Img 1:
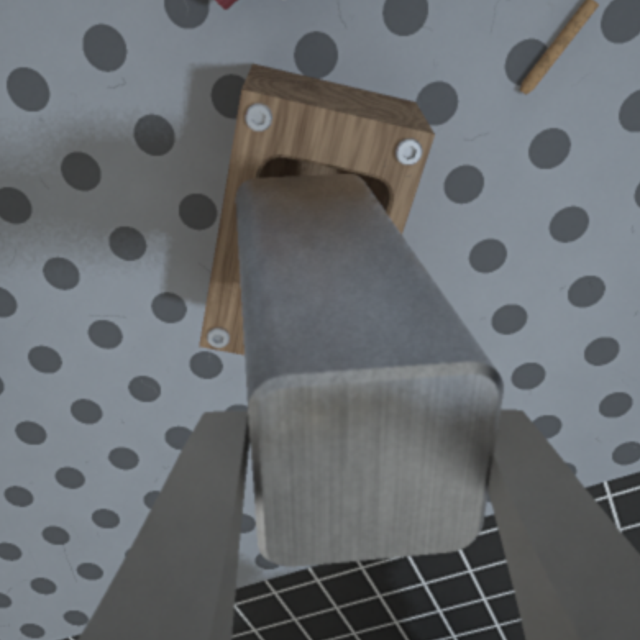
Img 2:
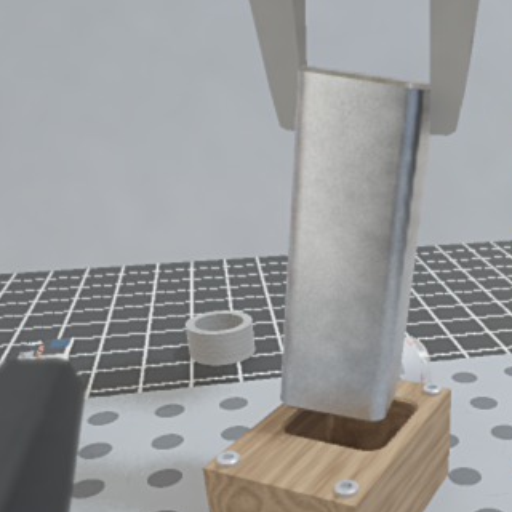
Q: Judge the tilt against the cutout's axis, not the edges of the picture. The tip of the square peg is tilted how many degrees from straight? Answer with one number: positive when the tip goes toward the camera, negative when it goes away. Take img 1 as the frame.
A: -4°

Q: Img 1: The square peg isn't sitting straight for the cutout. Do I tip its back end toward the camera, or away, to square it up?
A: Away

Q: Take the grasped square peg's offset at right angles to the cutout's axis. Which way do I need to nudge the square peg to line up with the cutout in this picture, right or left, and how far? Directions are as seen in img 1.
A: Right, 3 mm

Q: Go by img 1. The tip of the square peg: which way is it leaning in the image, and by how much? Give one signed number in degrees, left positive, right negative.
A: 7°

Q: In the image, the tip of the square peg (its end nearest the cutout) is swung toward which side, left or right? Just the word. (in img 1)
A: left

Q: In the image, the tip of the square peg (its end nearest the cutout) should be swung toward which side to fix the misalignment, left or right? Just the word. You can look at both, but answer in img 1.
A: right

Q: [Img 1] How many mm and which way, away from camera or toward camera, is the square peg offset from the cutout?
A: 1 mm toward the camera.

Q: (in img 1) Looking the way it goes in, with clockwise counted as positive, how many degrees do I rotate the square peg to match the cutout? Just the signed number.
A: +14

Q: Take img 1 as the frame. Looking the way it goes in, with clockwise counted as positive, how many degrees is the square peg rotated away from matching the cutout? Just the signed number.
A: -14

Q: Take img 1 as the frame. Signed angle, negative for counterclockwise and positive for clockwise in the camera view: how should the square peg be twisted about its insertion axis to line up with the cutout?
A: 14°
